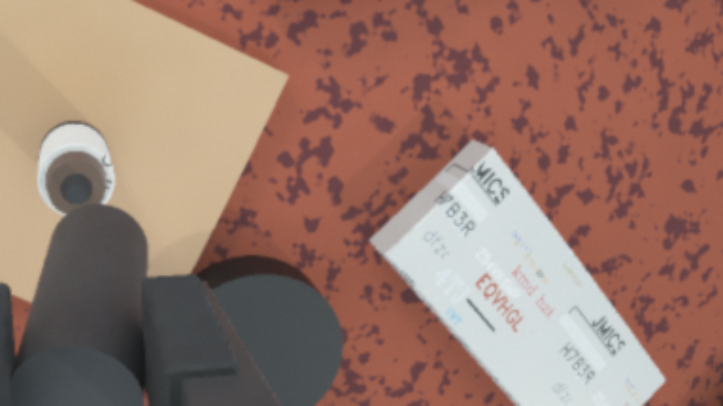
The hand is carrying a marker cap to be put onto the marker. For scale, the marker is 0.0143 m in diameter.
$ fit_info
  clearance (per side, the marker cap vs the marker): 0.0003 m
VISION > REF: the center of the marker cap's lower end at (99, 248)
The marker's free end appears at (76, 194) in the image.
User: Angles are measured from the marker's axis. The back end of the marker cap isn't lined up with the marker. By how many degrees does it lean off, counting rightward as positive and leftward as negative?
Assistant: -6°
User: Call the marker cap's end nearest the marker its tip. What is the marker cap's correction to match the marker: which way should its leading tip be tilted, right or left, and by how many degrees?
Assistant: Left, 6 degrees
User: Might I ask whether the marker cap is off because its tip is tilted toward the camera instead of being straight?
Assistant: Yes
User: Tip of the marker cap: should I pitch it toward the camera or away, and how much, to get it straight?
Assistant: Away, 5°
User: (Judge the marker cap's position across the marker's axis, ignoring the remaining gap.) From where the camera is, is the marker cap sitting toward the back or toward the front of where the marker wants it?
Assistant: back
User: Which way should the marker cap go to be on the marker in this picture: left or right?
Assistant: left
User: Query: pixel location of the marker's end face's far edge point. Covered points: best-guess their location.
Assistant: (78, 204)
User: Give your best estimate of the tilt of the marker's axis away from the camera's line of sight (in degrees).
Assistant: 15 deg
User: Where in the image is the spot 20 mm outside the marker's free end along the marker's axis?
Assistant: (78, 220)
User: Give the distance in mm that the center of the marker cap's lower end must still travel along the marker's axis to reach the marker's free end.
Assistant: Unclear when looking along the axis: probably 18 to 39 mm. A side view would help.
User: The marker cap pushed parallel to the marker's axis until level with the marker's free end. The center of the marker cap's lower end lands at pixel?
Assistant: (94, 216)
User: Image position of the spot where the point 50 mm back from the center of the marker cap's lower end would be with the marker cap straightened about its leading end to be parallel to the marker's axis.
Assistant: (114, 357)
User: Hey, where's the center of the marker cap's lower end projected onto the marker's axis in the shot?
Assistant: (79, 224)
